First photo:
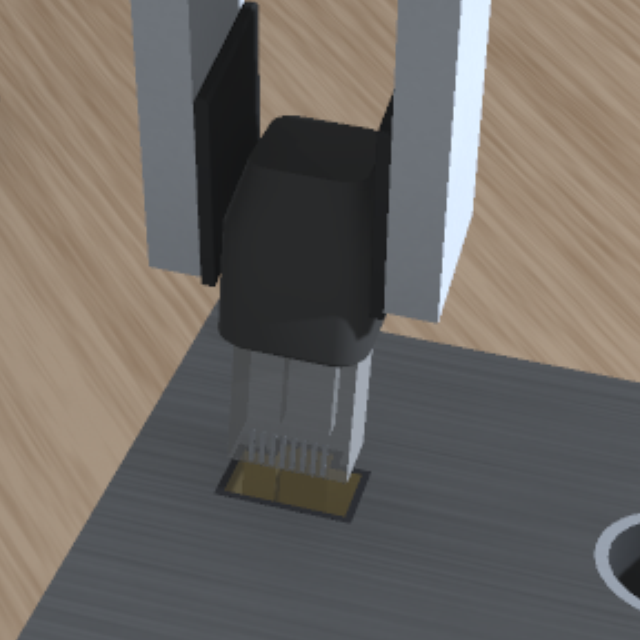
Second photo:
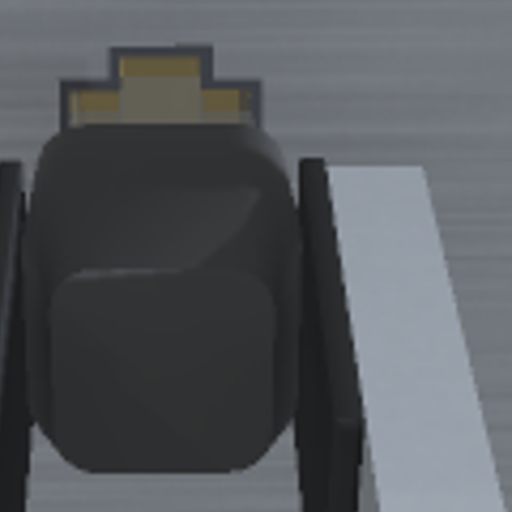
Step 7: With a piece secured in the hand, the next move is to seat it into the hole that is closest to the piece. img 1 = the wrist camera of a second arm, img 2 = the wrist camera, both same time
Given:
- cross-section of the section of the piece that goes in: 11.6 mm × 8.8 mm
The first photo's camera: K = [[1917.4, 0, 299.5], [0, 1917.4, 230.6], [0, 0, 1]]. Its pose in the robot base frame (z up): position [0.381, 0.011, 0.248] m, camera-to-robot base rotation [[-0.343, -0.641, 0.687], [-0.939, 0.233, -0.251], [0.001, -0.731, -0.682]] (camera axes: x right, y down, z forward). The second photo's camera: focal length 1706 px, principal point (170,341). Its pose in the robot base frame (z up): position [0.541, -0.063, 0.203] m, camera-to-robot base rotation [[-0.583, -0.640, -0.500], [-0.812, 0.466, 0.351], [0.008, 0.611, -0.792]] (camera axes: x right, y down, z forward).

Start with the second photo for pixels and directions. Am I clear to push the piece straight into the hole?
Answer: Yes. It's lined up and straight, so push it straight in.
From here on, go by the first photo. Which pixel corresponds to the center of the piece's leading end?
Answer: (295,452)
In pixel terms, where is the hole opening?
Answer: (293,482)
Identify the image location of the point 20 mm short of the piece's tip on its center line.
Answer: (309,273)
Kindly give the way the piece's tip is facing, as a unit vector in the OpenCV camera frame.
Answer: [-0.06, 0.86, 0.50]
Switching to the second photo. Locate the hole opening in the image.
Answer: (161,140)
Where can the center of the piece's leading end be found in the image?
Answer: (161,159)
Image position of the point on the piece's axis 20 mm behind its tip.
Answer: (162,273)
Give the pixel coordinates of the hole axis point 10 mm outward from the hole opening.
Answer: (161,189)
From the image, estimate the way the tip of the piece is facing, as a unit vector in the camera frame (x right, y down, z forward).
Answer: [-0.01, -0.41, 0.91]
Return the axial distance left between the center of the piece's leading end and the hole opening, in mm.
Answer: 3.7
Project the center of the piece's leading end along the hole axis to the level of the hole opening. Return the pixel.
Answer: (161,141)
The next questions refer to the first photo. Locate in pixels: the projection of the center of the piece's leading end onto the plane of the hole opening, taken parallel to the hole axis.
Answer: (293,483)
